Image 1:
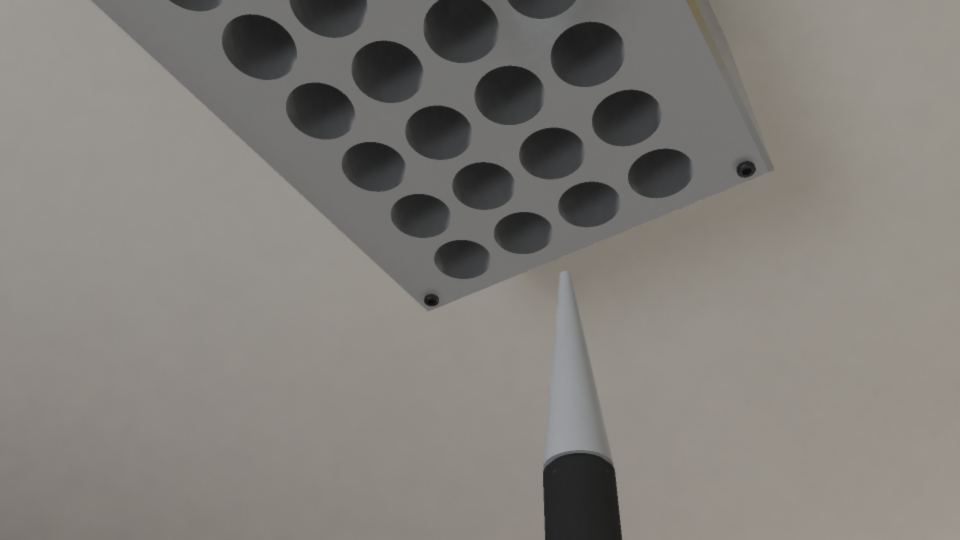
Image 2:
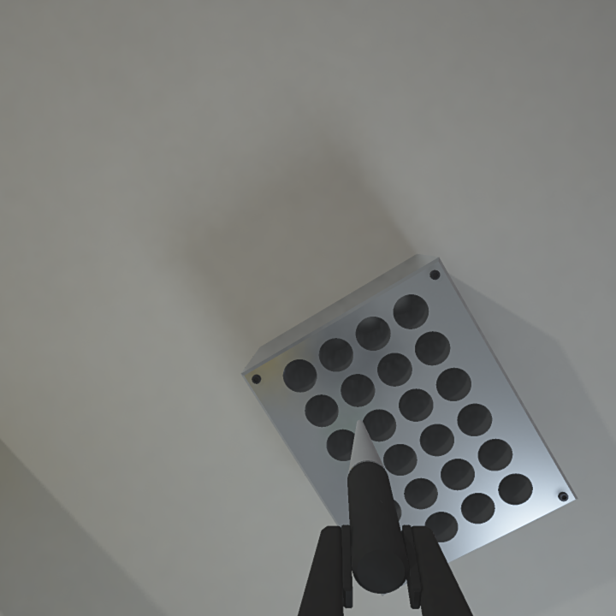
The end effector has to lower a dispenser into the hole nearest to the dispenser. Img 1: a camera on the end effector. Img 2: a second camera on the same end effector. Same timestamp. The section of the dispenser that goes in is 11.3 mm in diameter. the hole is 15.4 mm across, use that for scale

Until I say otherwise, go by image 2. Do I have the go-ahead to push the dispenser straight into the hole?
Yes. It's lined up and straight, so push it straight in.
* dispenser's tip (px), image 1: (565, 274)
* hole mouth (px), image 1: (552, 154)
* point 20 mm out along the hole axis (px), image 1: (556, 213)
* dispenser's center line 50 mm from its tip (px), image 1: (581, 514)
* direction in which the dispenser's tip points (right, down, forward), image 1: [0.02, -0.74, 0.67]
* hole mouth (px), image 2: (357, 390)
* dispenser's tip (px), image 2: (359, 422)
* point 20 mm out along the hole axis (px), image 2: (360, 405)
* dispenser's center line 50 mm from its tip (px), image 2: (370, 494)
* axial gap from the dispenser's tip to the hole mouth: 38 mm
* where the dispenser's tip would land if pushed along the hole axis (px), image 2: (355, 390)
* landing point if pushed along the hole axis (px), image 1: (556, 154)
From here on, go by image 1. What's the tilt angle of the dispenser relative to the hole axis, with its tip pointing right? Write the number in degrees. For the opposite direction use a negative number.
0
